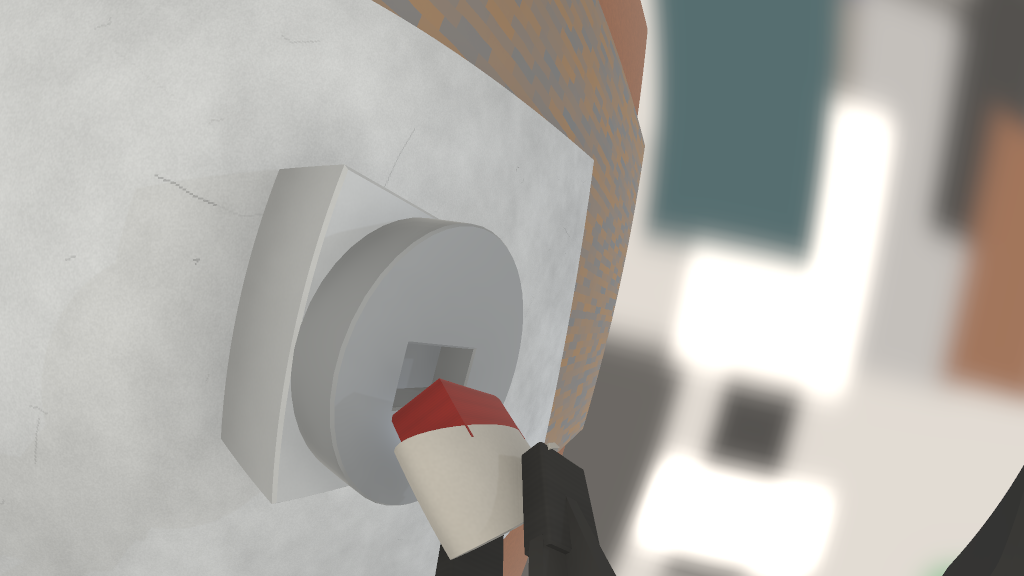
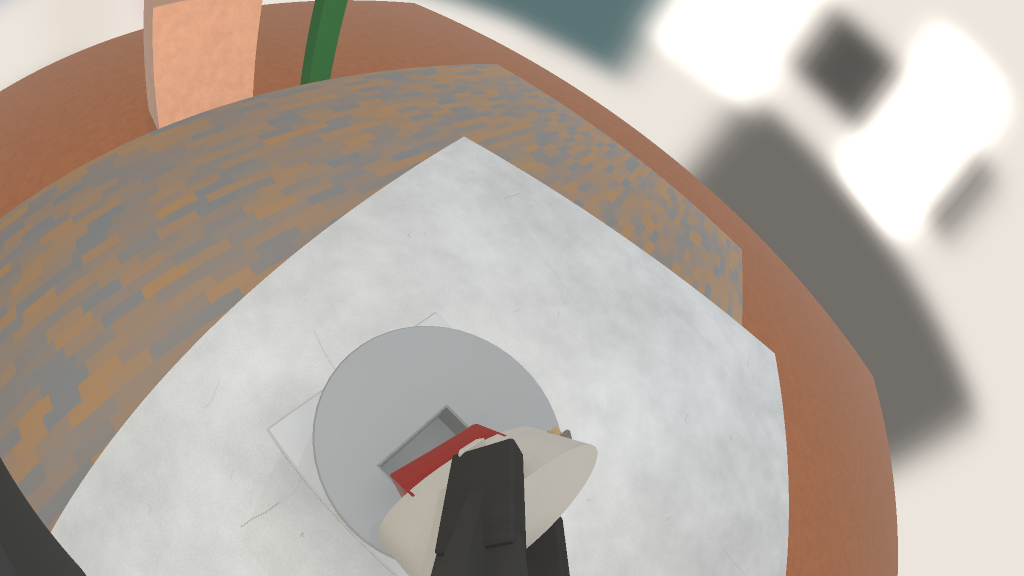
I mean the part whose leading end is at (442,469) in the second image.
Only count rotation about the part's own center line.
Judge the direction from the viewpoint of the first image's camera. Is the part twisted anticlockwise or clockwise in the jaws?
Clockwise
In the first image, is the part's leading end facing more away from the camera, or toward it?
Away
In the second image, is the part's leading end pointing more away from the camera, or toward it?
Away
